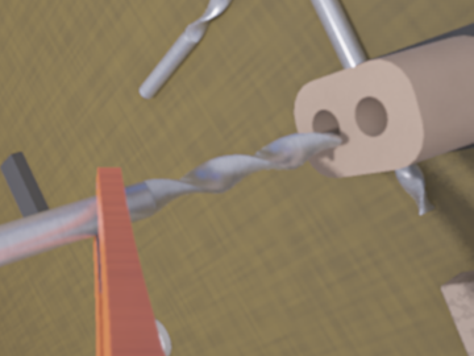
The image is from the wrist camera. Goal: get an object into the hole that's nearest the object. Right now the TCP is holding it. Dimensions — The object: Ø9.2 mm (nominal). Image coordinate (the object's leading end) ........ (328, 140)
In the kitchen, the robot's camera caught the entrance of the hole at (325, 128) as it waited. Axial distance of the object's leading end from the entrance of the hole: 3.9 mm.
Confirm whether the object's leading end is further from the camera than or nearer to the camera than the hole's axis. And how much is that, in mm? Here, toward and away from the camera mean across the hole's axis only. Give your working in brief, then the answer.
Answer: Leading end at (328, 140), hole at (325, 128)
Gap along the axis ≈ 3.9 mm
Pushed straight in, it lands at (339, 136)
Its miss has a component of 10.8 px nearer to the camera
Scale that way ≈ 2.61 px/mm
Offset = 10.8 / 2.61 = 4.1 mm
Final answer: nearer, 4.1 mm
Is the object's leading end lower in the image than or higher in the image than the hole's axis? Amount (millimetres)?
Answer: lower, 3.5 mm
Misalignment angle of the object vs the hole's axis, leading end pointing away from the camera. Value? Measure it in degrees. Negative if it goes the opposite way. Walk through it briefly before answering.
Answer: Leading end at (328, 140)
50 mm back along its center line: (173, 190)
If it were straight, that would be at (172, 190)
The difference has a component of 0.7 px nearer to the camera
At about 1.9 px/mm, that's 0.7 / 1.9 = 0.4 mm
Its rear end leans asin(0.4 / 50) = 0° that way
Final answer: 0
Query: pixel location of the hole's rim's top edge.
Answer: (320, 109)
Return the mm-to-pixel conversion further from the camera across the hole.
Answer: 2.6
